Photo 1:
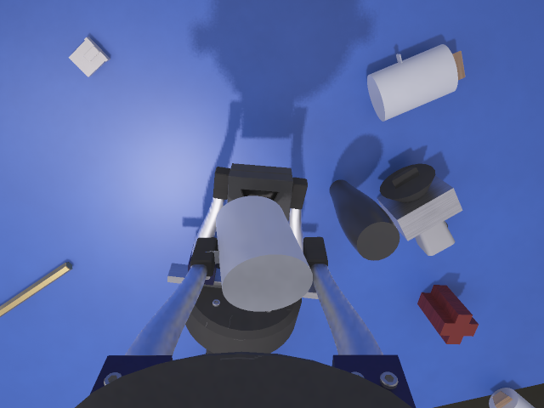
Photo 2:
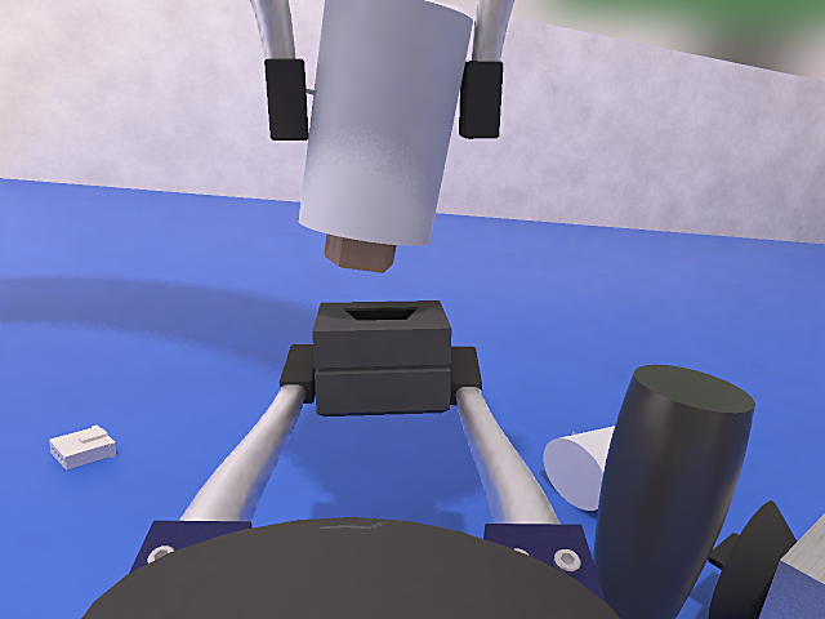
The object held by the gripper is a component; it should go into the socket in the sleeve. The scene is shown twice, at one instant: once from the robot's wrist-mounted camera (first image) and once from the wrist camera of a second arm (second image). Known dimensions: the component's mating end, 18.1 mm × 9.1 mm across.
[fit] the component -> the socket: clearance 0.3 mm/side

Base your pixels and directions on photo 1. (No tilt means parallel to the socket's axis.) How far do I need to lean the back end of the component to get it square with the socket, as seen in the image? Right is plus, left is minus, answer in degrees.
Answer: -10°
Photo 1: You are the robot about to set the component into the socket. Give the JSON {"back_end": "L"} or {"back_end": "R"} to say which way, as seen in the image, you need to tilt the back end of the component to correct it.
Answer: {"back_end": "L"}
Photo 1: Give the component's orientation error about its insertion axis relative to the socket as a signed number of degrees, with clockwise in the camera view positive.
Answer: -5°
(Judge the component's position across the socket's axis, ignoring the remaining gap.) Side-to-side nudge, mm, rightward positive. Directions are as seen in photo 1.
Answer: 5 mm
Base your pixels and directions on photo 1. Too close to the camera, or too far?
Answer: Too far.
